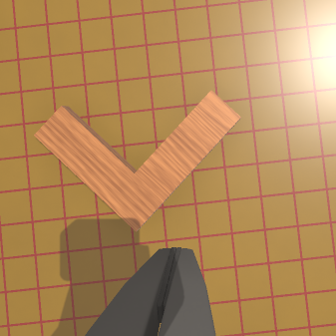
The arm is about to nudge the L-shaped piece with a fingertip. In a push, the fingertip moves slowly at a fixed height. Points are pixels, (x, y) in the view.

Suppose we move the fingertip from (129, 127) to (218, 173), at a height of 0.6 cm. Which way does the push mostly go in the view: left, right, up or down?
right

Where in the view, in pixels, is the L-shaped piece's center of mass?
(140, 157)

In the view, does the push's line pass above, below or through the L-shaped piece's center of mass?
Above it

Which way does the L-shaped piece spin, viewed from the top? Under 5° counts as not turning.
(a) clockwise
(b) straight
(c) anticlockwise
a
